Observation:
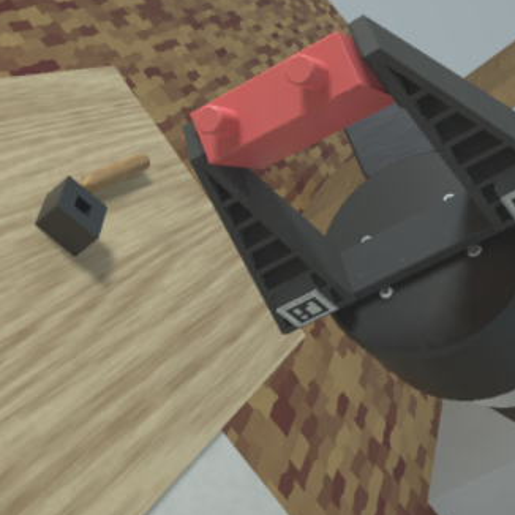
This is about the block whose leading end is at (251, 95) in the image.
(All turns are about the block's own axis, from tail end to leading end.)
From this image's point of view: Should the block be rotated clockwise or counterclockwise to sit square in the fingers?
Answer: counterclockwise
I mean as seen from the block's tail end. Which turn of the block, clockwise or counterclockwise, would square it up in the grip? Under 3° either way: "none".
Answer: clockwise
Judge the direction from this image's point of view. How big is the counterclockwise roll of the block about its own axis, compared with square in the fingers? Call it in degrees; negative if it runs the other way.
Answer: -4
